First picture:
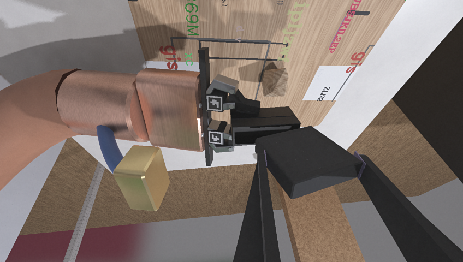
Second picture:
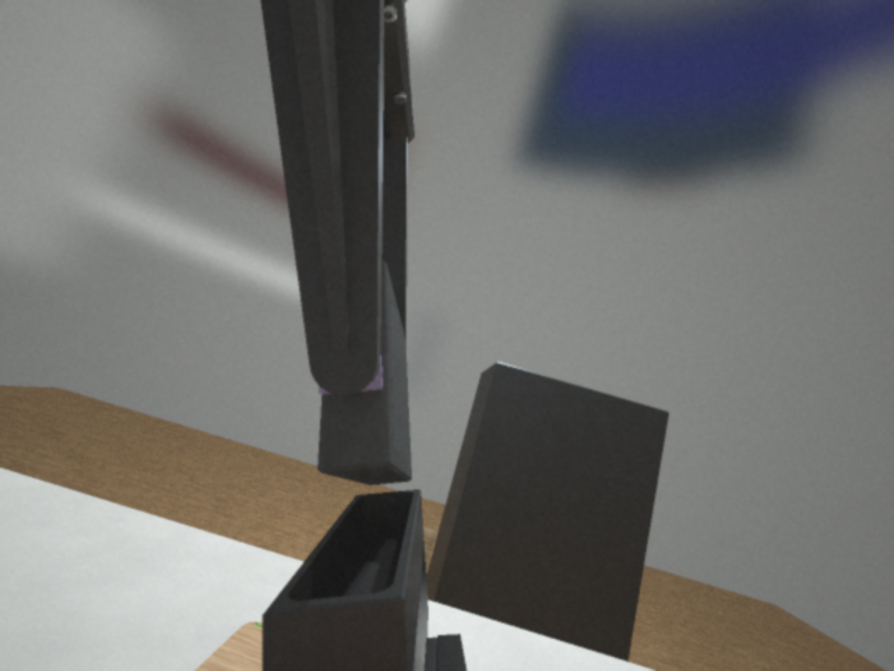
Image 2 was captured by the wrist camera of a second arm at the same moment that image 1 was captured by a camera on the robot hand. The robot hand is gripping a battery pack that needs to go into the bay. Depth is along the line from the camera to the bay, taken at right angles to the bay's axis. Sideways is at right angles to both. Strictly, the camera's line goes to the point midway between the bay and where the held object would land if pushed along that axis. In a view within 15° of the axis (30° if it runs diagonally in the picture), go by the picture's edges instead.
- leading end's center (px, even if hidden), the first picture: (283,138)
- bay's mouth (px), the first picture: (266,135)
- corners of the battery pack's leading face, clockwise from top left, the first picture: (255,138), (310,125), (308,138), (255,151)
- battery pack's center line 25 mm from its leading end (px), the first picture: (301,155)
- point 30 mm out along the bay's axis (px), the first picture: (273,156)
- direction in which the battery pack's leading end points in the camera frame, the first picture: [-0.34, -0.48, 0.81]
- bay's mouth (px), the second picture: (370,527)
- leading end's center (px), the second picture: (376,478)
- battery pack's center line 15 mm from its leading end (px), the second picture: (375,423)
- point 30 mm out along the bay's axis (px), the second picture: (365,396)
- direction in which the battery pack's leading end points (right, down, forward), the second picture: [0.09, 0.90, -0.43]
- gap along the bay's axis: 7.8 mm
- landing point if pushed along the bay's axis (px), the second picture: (377,508)
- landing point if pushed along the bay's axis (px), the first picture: (281,133)
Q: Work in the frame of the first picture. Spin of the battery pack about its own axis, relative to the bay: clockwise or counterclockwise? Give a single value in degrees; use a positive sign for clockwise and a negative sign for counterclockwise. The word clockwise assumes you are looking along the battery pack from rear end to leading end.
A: 0.3
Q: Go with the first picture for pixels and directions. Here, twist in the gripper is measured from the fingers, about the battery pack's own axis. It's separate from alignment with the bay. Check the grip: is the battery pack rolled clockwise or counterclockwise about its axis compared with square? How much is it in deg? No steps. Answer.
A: 0.2° counterclockwise
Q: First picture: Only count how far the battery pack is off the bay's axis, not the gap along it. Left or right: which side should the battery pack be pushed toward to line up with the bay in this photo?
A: left
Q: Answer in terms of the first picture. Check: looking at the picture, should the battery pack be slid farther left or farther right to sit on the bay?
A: Farther left
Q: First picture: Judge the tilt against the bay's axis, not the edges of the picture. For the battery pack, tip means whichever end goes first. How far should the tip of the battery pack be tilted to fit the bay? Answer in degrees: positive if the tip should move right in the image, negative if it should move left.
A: +15.2°
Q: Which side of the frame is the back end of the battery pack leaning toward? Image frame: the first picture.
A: Right
